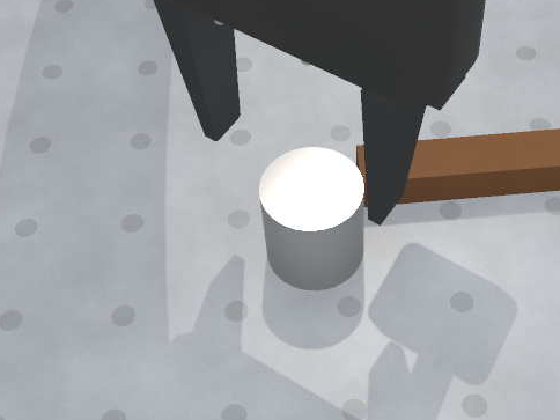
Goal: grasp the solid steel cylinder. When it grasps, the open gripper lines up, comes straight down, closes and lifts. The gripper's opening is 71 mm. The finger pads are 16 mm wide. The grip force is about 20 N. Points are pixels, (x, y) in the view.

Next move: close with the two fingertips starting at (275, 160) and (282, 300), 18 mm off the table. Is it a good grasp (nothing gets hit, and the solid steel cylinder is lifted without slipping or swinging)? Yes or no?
Yes
